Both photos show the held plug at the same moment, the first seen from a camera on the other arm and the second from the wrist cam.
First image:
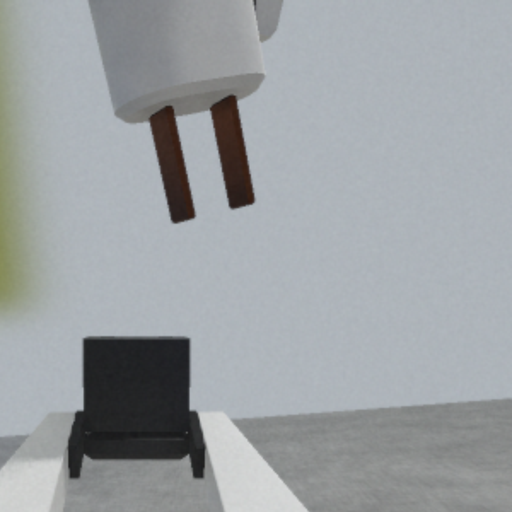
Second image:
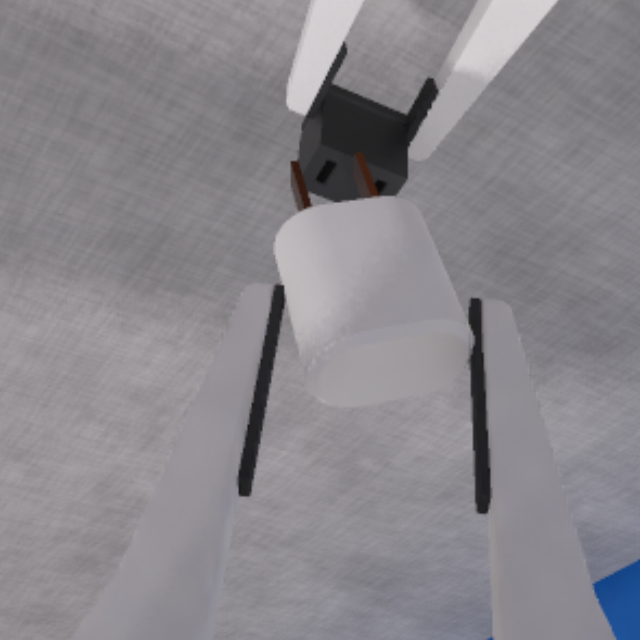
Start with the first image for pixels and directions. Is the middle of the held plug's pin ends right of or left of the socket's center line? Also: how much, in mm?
Right, 15.1 mm
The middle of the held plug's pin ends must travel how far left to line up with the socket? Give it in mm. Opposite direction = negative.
15.1
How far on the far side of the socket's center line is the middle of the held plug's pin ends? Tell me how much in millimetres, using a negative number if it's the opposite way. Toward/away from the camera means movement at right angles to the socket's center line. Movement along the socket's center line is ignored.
-18.6
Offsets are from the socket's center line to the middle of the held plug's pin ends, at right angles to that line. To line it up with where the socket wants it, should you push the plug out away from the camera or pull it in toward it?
Push out
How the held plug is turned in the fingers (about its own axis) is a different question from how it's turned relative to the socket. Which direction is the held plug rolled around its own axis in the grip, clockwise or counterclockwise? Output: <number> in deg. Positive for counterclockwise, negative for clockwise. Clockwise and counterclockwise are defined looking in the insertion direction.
0
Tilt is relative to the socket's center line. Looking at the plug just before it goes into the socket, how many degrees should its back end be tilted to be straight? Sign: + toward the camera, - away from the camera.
-8°
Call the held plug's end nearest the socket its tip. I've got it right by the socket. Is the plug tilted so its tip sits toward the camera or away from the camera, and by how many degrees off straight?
Tip away from the camera, 8°
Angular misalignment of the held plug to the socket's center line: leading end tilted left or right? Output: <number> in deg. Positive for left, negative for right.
-13
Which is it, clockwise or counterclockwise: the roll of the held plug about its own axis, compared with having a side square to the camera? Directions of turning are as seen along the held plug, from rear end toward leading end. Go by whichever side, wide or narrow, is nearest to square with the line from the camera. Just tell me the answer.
Counterclockwise
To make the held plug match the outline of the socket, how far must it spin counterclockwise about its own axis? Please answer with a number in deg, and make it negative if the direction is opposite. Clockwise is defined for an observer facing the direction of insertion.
-24
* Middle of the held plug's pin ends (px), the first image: [213, 214]
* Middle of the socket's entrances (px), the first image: [136, 337]
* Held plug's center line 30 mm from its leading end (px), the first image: [177, 32]
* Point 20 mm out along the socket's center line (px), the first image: [136, 242]
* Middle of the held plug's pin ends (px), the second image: [326, 168]
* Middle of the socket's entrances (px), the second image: [350, 182]
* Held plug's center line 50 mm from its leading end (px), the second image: [393, 368]
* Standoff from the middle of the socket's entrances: 22.8 mm
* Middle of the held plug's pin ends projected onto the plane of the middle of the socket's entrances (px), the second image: [331, 99]
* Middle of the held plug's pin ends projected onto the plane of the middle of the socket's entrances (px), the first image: [211, 340]
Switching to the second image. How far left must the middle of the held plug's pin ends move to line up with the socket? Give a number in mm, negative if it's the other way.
-5.5
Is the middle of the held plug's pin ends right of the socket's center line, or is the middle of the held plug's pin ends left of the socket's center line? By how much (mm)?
Left, 5.5 mm
